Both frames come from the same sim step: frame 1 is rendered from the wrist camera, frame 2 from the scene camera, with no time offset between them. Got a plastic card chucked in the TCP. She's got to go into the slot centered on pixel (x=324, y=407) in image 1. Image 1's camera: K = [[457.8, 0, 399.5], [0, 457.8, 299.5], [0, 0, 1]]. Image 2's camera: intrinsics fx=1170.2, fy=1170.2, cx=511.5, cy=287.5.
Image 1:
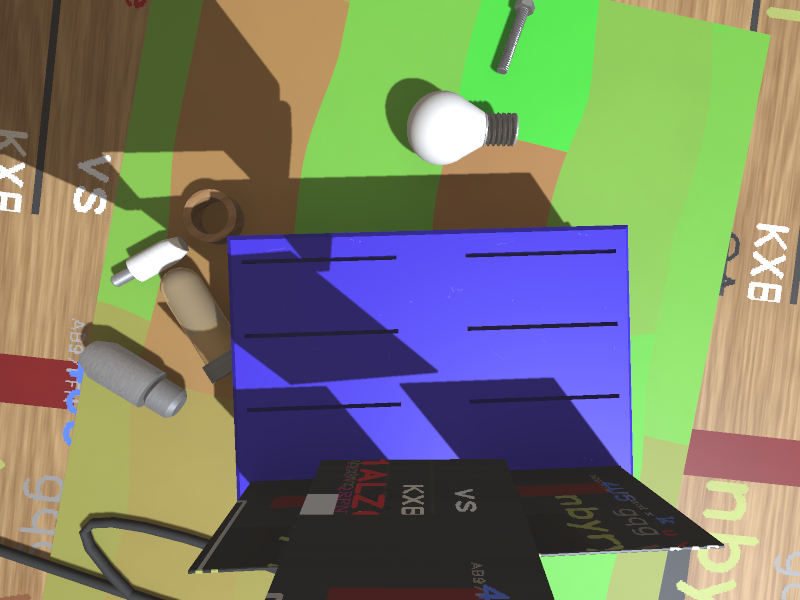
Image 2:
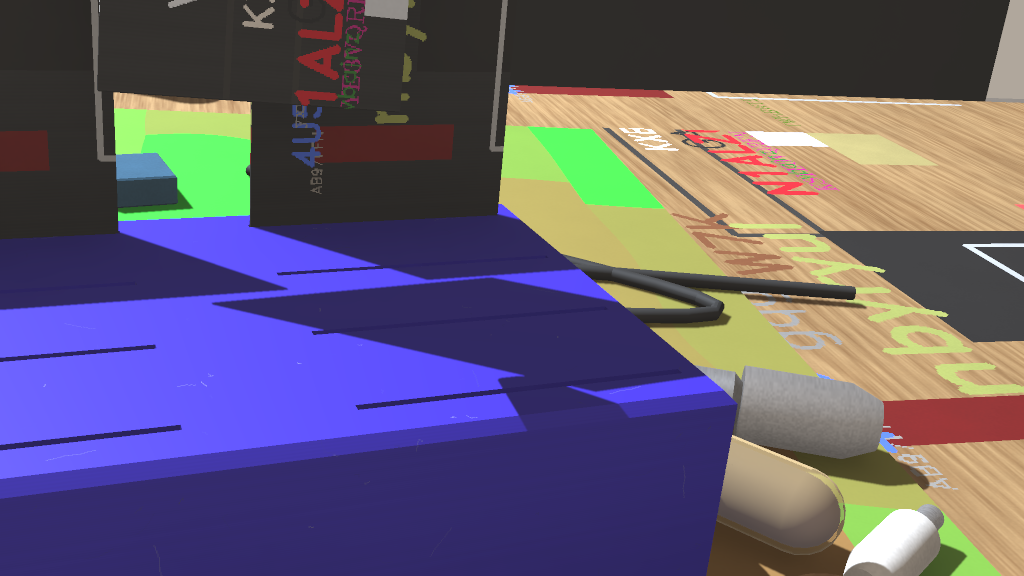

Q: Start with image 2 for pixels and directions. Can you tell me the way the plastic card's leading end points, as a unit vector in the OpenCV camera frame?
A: [-0.10, 0.97, 0.20]
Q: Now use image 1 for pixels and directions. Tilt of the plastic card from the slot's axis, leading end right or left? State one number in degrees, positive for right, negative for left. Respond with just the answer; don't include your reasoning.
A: 3
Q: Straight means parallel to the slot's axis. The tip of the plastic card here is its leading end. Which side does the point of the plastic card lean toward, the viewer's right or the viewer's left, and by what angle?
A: The viewer's right, 3°
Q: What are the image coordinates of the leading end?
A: (412, 460)
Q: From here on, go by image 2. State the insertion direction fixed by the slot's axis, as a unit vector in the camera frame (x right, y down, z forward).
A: [-0.09, 0.92, 0.37]
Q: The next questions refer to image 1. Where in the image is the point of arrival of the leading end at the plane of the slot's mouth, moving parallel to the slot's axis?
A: (407, 429)
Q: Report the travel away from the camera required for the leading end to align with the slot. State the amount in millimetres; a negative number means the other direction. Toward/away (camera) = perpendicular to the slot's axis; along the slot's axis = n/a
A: -4
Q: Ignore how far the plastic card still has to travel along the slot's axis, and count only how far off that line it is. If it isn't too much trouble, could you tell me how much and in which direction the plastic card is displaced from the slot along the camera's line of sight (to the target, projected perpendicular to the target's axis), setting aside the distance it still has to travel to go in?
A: 4 mm away from the camera
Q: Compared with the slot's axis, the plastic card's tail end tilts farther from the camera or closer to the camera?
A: Farther
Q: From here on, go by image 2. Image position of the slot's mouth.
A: (418, 264)
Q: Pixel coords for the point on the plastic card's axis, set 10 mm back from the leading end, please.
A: (259, 45)
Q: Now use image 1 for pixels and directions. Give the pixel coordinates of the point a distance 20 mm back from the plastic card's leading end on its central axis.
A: (411, 502)
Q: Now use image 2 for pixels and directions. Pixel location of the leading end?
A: (256, 102)
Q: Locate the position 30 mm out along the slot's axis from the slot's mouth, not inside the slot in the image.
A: (428, 112)
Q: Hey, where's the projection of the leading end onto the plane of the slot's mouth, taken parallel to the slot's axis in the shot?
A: (254, 256)
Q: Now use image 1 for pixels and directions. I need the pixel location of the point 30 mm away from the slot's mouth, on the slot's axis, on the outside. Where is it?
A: (310, 433)
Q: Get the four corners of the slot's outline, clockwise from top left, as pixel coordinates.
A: (249, 408), (398, 402), (398, 406), (249, 412)
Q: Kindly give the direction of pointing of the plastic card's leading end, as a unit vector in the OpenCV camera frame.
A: [0.04, -0.18, 0.98]
